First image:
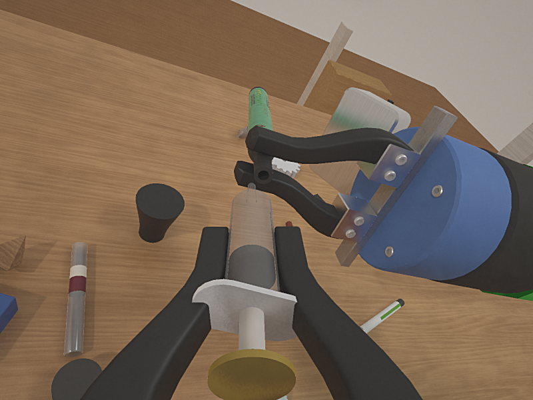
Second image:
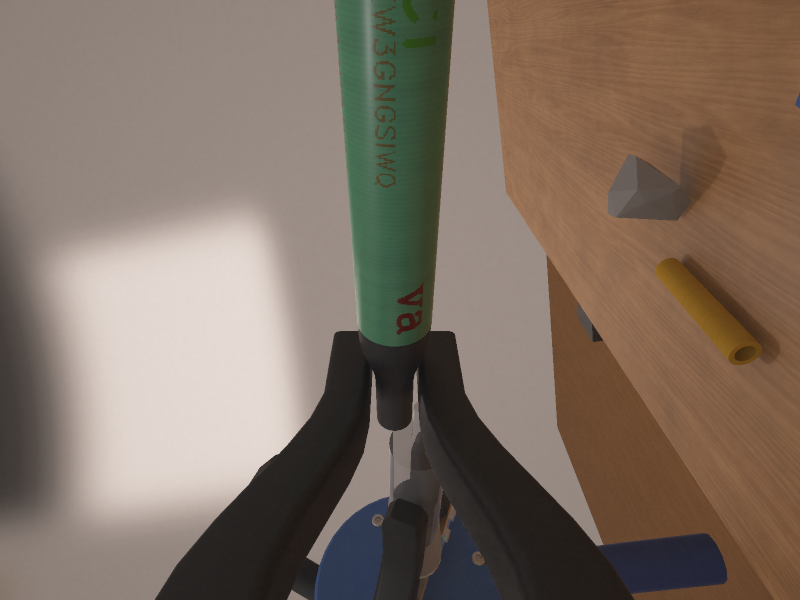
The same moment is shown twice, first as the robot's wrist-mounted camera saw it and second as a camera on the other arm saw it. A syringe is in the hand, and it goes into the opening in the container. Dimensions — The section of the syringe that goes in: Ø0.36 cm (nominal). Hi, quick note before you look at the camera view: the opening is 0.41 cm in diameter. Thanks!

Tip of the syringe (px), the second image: (421, 406)
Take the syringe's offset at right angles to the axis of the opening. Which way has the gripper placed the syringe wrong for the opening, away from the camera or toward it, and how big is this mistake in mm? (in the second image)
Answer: Away from the camera, 2.9 mm.
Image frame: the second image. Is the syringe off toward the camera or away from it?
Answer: away
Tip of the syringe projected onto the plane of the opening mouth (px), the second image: (421, 405)
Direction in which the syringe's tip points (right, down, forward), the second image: [0.00, -0.74, -0.67]
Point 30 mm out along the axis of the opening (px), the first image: (266, 223)
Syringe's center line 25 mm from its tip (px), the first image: (251, 225)
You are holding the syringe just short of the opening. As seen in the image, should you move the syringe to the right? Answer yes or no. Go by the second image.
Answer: No
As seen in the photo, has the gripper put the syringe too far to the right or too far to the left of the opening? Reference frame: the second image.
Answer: It has put it too far to the right.
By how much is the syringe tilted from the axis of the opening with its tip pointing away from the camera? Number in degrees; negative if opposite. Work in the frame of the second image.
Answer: 0.0
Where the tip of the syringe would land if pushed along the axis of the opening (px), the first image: (251, 185)
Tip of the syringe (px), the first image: (251, 186)
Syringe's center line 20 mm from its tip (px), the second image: (418, 457)
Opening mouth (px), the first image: (263, 175)
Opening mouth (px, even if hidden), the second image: (394, 415)
